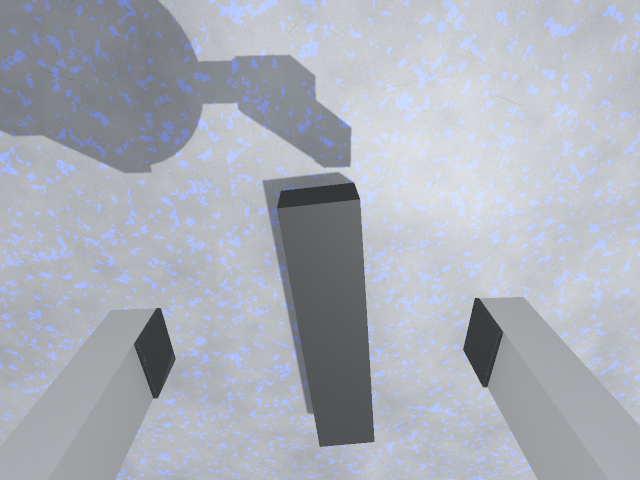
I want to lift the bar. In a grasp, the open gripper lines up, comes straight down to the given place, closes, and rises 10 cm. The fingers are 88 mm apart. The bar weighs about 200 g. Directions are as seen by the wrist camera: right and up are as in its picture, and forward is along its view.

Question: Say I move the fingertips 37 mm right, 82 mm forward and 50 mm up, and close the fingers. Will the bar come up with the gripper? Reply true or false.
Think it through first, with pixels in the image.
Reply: Open fingertips: [306, 198] and [470, 193]
Their height above the table: 16 mm
Way in: a finger hits the bar at [305, 221].
Answer: false

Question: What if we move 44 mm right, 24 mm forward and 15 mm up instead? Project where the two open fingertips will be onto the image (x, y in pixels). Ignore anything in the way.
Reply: [320, 274] and [561, 267]

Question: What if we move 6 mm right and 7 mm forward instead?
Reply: [196, 328] and [476, 319]
